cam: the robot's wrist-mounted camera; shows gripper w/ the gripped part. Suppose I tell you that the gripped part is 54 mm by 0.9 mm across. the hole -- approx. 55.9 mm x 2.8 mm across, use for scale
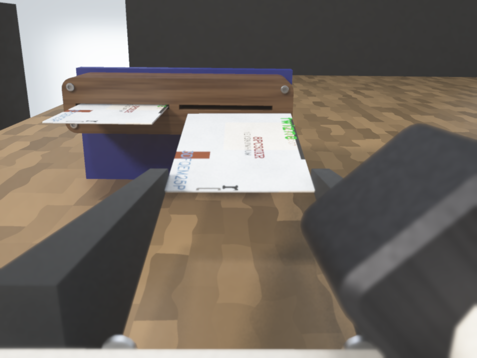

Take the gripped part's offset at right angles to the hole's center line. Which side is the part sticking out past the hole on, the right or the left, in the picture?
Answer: right

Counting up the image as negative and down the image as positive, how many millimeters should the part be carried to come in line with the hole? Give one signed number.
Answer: +2.1 mm

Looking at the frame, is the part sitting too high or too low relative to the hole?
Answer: Too high

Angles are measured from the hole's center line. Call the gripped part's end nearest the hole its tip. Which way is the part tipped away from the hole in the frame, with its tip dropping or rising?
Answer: rising

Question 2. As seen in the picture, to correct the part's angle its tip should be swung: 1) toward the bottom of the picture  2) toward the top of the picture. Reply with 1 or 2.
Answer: 1
